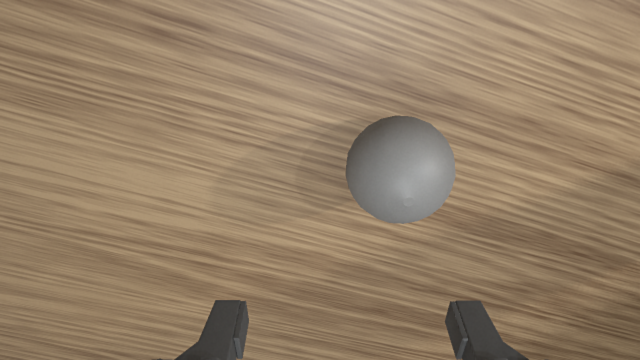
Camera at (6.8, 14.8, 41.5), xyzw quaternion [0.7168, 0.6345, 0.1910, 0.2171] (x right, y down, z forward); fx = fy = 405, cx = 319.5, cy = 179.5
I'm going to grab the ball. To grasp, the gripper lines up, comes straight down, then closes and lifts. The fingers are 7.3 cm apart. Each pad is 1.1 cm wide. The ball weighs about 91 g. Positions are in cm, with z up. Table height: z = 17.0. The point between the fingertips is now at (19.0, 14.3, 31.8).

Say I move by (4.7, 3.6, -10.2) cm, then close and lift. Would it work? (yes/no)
no

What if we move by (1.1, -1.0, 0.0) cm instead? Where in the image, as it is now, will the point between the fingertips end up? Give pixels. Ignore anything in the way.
(323, 330)

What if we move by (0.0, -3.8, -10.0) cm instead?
(271, 173)

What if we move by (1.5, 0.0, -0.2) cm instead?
(349, 330)

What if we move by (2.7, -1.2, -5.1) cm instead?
(321, 263)

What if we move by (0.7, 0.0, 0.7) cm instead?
(350, 338)

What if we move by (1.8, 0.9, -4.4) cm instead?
(365, 258)

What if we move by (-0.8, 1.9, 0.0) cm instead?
(398, 292)
